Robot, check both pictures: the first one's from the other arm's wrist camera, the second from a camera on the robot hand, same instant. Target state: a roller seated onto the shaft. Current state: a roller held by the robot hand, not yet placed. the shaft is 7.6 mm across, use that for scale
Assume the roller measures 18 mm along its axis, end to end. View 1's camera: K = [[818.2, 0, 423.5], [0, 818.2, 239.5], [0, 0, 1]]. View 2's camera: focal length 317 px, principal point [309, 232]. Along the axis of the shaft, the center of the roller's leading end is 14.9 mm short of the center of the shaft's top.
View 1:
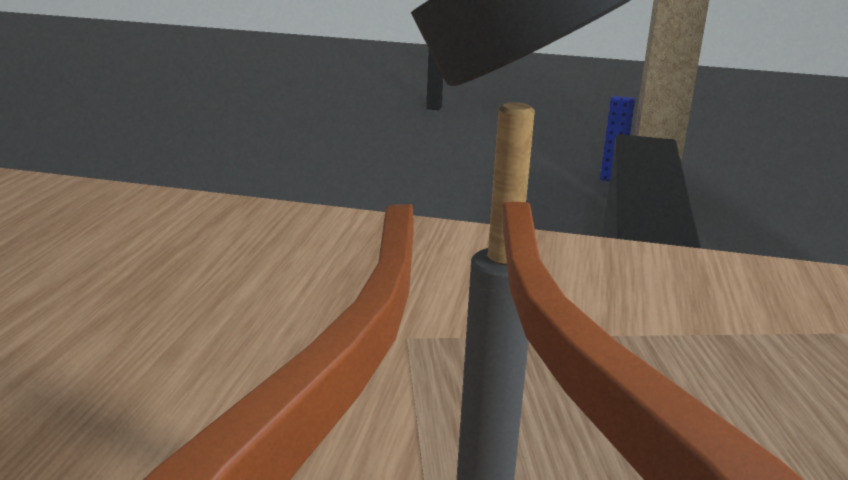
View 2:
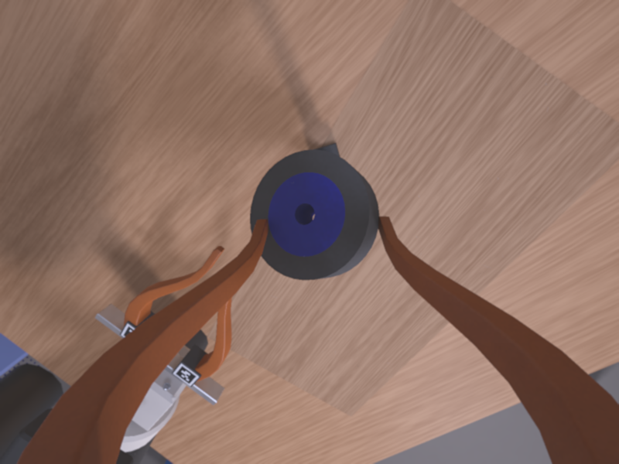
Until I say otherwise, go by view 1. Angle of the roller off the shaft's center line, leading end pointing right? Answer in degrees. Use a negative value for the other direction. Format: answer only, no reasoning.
31
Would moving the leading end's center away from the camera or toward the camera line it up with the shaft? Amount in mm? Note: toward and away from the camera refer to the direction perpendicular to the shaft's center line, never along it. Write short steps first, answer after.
View 1: leading end at [556, 31], shaft at [516, 106]
View 2: leading end at [321, 219], shaft at [304, 208]
Let g be the gap along the axis, d the offset away from view 1's camera, and s the offset to the right in view 1
s ≈ 6.8 mm
In view 1 it looks 16.2 mm out along the axis: 0.97 g + 0.25 d - 0.01 s = 16.2
In view 2 it looks 0.8 mm out along the axis: 0.34 g - 0.88 d + 0.32 s = 0.8
Solving: g = 14.9 mm, d = 7.3 mm
So: 7.3 mm toward
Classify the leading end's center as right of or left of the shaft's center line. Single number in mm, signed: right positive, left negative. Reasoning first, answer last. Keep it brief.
Leading end at [556, 31], shaft at [516, 106]
Gap along the axis ≈ 14.9 mm
Pushed straight on, it lands at [549, 99]
Its miss has a component of 31.9 px right
Scale that way ≈ 4.66 px/mm
Offset = 31.9 / 4.66 = 6.8 mm
So: 6.8
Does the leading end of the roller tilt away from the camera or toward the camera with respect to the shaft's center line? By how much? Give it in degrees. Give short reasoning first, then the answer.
If it were straight, the roller would be seen about 81° from end-on
It's seen about 86° from end-on
Its rear end leans 86 - 81 = 5° away from the camera, so its leading end points toward the camera
So: 5° toward
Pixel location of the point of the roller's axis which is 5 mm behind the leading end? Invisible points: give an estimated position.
[546, 9]
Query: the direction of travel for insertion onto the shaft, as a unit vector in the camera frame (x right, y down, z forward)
[-0.04, 0.91, 0.41]
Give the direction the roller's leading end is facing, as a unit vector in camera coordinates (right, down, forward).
[0.46, 0.86, 0.21]
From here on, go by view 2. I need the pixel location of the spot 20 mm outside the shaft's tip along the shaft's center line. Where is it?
[297, 223]
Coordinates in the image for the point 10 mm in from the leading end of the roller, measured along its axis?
[312, 216]
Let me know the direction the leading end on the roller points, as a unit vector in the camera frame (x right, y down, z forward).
[0.41, 0.08, 0.91]
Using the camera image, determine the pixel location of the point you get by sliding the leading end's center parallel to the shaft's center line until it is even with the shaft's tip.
[324, 208]
